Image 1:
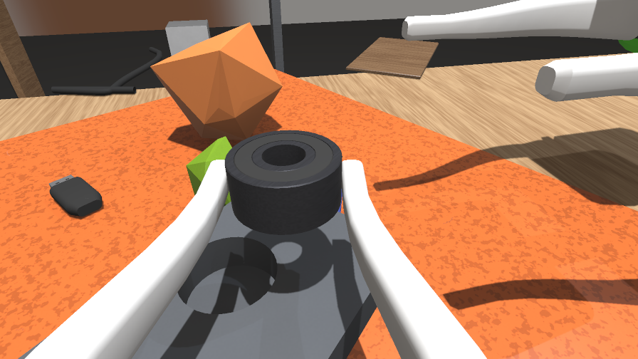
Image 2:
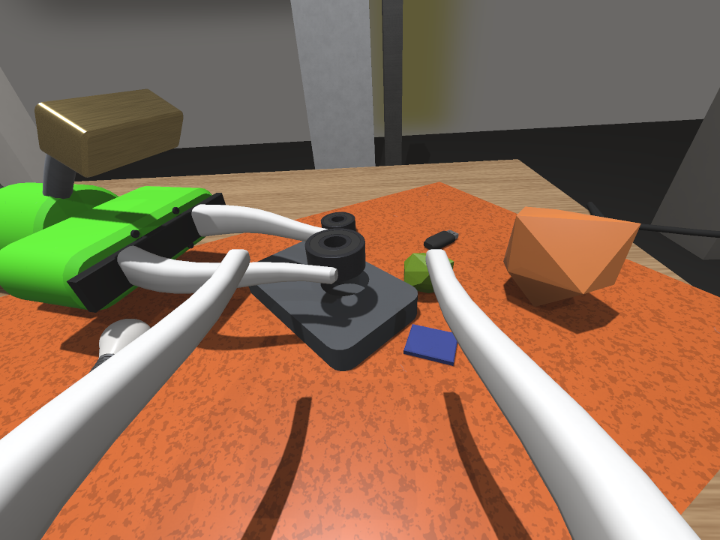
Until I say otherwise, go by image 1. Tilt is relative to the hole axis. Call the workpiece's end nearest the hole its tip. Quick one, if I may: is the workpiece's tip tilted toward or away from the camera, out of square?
Toward
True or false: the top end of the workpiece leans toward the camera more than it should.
False
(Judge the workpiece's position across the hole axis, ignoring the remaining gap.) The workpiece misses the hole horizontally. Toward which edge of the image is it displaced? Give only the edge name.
right
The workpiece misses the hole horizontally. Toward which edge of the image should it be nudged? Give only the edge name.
left
